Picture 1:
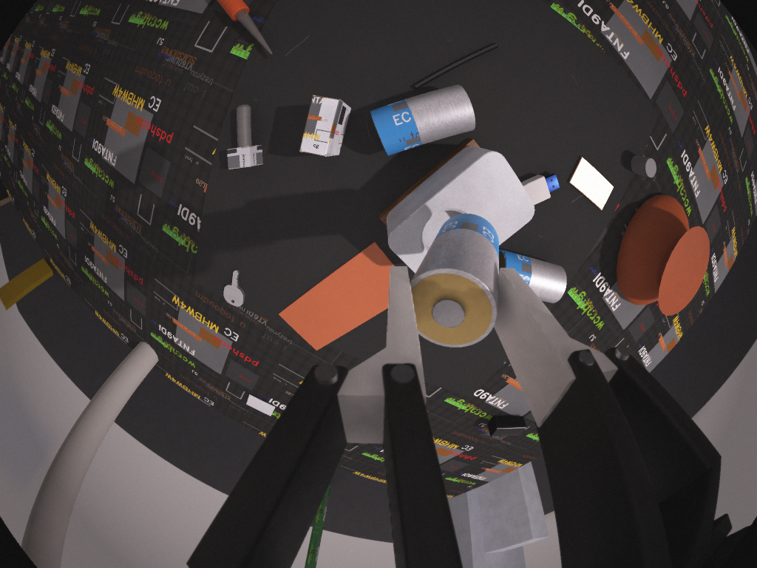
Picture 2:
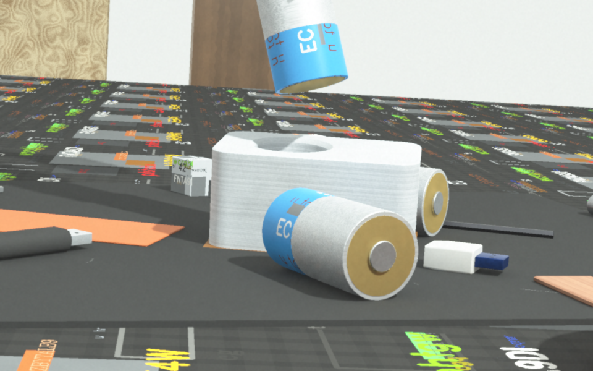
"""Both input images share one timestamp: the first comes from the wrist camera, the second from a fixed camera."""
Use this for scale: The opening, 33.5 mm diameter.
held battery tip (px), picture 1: (468, 243)
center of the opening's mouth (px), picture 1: (449, 237)
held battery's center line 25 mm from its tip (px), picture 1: (462, 264)
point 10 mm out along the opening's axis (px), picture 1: (453, 243)
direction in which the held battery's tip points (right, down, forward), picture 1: [0.38, -0.50, 0.78]
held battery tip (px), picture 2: (312, 85)
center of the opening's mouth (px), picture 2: (291, 144)
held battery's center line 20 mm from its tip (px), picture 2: (303, 41)
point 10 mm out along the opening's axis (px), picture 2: (292, 122)
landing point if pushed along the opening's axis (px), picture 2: (309, 144)
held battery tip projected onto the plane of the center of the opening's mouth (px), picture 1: (455, 225)
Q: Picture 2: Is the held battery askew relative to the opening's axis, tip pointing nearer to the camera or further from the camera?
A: nearer
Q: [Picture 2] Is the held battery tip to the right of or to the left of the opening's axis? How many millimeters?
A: 7.9 mm right
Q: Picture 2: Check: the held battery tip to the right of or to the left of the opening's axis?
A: right
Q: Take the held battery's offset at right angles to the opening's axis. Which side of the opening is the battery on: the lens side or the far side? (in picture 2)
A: the far side
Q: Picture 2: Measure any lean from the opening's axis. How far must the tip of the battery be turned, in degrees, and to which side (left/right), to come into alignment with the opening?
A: 15 degrees, left
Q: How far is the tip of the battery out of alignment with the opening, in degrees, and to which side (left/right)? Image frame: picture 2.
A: 15 degrees, right
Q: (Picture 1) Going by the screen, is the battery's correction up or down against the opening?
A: The correction is down on the screen.
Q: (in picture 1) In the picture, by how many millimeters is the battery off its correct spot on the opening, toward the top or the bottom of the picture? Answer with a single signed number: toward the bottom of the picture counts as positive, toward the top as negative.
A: -7.6 mm
